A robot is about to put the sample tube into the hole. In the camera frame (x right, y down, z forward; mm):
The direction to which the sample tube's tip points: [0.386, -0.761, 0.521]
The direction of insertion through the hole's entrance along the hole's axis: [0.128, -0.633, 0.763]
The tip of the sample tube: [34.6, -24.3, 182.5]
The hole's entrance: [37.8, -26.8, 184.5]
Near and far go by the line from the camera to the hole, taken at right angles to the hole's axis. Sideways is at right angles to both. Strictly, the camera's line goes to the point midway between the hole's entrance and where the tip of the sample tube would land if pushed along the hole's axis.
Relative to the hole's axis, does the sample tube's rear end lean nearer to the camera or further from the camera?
Further

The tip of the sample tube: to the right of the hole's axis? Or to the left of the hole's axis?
Left

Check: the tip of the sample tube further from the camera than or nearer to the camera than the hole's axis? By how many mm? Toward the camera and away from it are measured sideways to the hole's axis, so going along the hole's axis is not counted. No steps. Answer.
Further, 0.2 mm

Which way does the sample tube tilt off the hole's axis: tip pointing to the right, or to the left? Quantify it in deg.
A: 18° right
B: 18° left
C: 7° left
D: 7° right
A
